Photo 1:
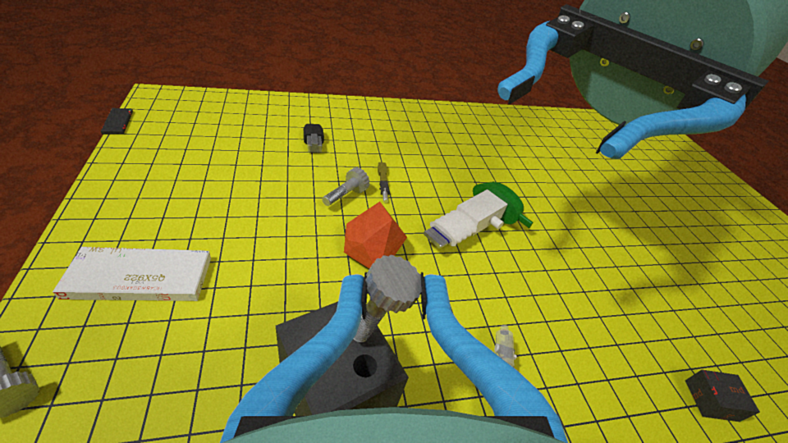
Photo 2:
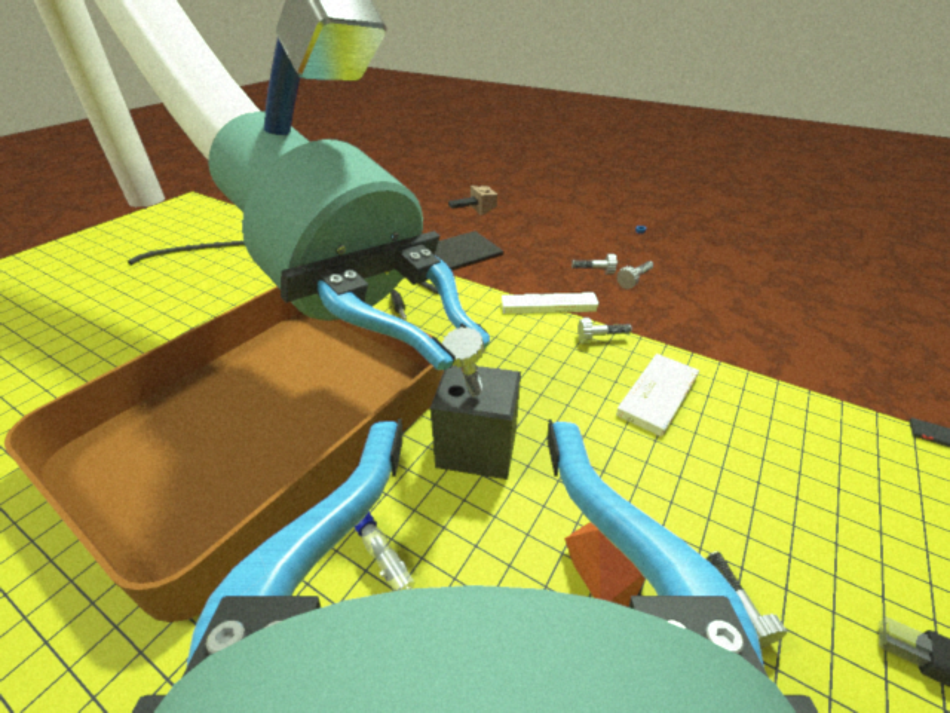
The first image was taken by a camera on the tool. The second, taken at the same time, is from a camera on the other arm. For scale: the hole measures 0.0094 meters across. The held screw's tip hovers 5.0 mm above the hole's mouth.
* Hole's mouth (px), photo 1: (365,365)
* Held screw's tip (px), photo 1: (359,333)
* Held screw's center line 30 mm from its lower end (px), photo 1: (388,291)
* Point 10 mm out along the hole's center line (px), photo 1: (367,353)
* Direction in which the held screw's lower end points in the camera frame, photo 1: [-0.39, 0.67, 0.63]
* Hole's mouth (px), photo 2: (456,391)
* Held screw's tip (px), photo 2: (475,390)
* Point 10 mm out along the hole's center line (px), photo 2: (455,377)
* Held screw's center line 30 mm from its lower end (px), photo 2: (465,354)
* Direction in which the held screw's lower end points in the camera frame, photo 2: [0.16, 0.62, 0.76]
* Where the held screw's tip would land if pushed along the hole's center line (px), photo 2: (475,397)
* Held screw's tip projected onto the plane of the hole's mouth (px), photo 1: (358,339)

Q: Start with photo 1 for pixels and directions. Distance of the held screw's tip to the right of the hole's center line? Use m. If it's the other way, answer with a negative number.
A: -0.0046

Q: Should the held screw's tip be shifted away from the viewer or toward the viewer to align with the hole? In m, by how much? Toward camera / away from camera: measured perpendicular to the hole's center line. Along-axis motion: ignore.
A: Toward, 0.0102 m

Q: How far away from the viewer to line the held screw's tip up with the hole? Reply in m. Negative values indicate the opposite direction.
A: -0.0102

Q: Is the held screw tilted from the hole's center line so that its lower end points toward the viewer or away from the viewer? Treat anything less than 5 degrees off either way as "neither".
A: neither
